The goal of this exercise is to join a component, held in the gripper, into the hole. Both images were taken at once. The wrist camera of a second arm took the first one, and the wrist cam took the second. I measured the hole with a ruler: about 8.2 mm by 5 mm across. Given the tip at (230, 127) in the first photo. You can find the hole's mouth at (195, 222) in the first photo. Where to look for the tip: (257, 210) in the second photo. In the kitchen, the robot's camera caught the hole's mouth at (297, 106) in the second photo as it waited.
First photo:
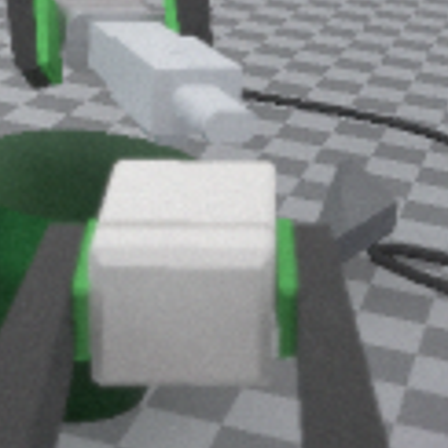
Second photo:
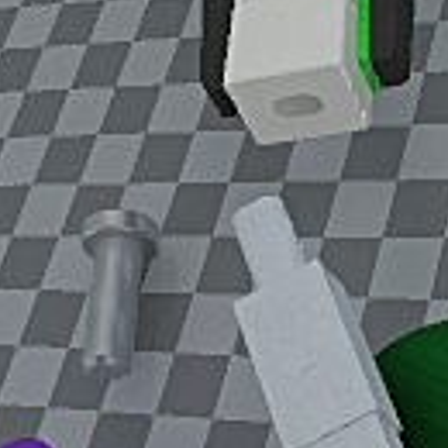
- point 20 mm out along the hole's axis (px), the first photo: (205, 156)
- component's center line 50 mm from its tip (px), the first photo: (136, 54)
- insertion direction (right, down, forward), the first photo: [-0.01, 0.22, -0.98]
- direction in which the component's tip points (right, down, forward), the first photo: [0.35, 0.09, -0.93]
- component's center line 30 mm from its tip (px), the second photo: (322, 380)
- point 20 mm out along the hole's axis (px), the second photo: (287, 208)
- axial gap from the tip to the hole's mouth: 22 mm
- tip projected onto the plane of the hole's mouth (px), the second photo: (270, 96)
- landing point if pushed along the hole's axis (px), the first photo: (223, 196)
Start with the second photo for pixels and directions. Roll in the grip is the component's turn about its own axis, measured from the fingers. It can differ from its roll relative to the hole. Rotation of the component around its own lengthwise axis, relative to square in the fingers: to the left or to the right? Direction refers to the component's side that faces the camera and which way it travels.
left
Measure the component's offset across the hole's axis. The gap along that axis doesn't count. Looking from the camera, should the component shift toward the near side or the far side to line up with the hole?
Far side
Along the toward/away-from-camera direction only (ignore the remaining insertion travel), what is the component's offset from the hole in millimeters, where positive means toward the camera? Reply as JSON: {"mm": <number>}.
{"mm": 2}
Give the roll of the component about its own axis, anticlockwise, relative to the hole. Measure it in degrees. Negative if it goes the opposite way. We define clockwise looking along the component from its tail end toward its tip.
5
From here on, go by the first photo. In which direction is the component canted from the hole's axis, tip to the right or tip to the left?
right
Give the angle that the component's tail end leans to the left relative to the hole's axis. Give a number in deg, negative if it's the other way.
20
